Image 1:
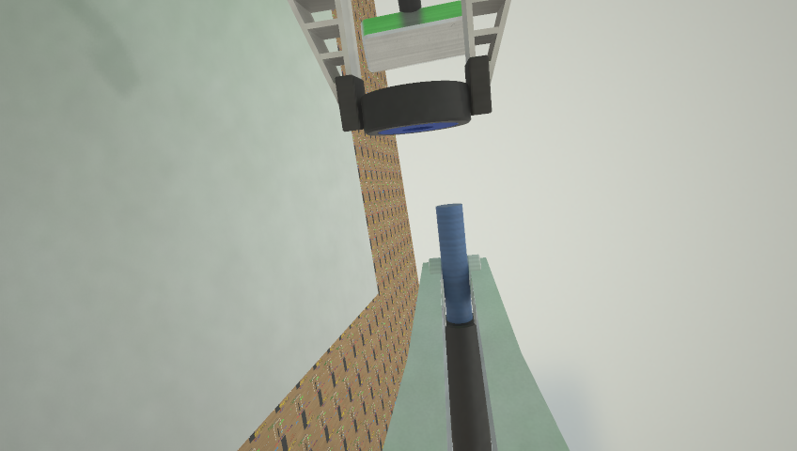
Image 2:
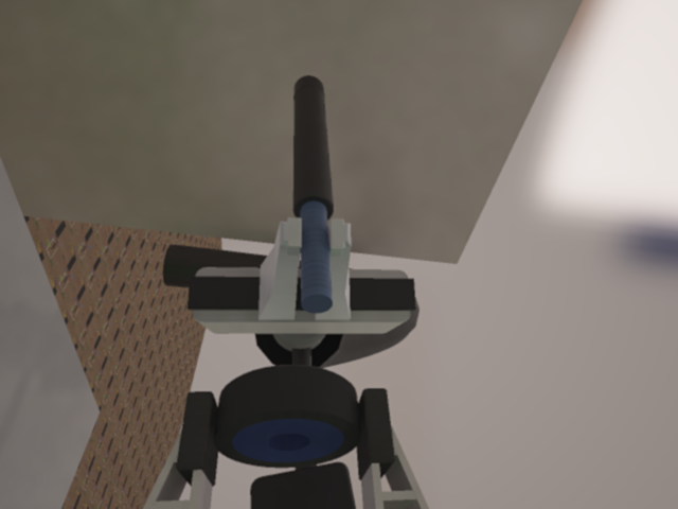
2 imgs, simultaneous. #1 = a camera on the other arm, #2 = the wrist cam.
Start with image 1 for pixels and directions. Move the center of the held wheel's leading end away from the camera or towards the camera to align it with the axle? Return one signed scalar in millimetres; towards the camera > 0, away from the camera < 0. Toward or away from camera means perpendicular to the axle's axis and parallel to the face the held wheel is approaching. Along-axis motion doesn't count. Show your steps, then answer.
Image 1: leading end at [417, 128], axle at [448, 205]
Image 2: leading end at [289, 398], axle at [317, 304]
Let g be the gap along the axis, d the offset away from image 1's camera, and s the offset to the right in image 1
s ≈ -8.3 mm
In image 1 it looks 27.7 mm out along the axis: 0.99 g + 0.11 d = 27.7
In image 2 it looks 25.1 mm out along the axis: 0.8 g - 0.6 d + 0.03 s = 25.1
Solving: g = 28.5 mm, d = -4.3 mm
Answer: -4.3

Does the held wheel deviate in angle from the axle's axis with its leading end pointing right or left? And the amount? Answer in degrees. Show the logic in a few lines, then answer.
Leading end at [417, 128]
10 mm back along its center line: [414, 99]
If it were straight, that would be at [414, 99]
The difference has a component of 0.0 px left
At about 2.9 px/mm, that's 0.0 / 2.9 = 0.0 mm
Its rear end leans asin(0.0 / 10) = 0° that way
Answer: 0 degrees
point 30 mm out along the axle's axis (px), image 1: [440, 122]
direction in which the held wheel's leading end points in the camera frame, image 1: [0.11, 0.98, 0.14]
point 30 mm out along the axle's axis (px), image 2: [320, 394]
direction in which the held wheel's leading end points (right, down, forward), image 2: [-0.06, -0.72, 0.69]
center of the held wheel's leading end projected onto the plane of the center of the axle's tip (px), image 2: [290, 313]
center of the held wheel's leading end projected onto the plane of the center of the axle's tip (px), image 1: [426, 209]

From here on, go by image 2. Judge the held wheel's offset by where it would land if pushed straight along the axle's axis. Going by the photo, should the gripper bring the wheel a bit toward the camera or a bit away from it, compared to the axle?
A bit toward the camera, 4.5 mm.

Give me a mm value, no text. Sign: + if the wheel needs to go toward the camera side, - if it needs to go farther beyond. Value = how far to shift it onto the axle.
4.5
